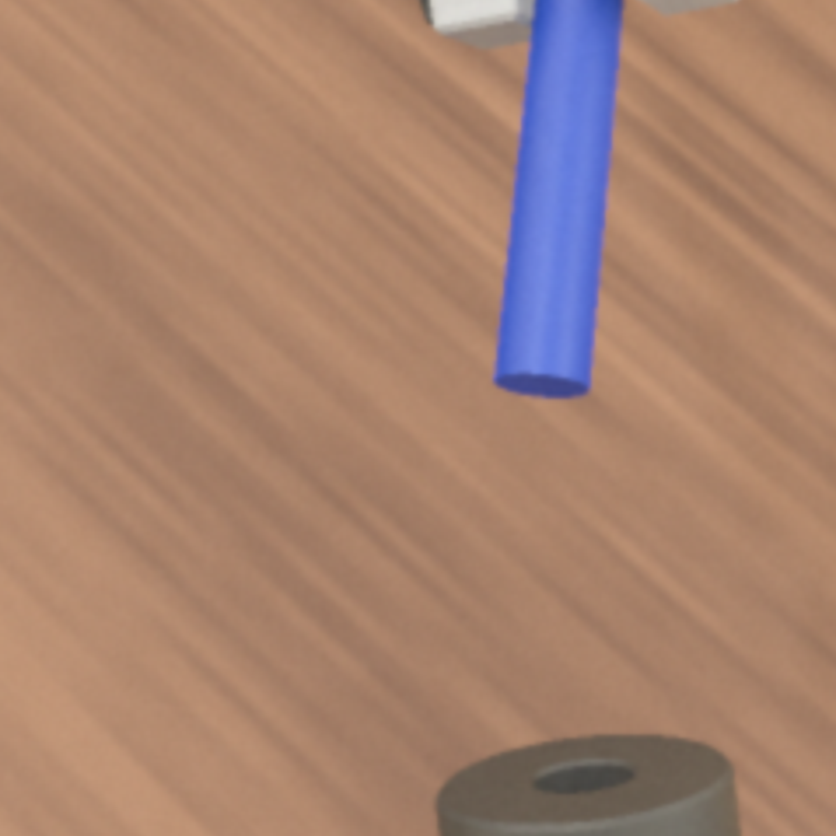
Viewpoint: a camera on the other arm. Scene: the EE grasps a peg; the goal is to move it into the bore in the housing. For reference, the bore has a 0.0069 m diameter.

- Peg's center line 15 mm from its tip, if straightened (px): (517, 168)
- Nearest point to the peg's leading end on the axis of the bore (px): (540, 387)
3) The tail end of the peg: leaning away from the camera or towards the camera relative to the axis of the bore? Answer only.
Away
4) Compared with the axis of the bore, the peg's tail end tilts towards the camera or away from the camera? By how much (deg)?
18 degrees away
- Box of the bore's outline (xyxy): [532, 759, 634, 791]
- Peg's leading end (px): (541, 386)
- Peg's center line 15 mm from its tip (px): (561, 182)
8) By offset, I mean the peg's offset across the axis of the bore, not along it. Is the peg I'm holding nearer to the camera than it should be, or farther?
It's farther than it should be.
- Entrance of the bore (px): (583, 775)
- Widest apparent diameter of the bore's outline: 102 px
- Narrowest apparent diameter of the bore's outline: 30 px
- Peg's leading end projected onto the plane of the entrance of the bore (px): (584, 768)
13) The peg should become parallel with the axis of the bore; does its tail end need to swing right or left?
Left
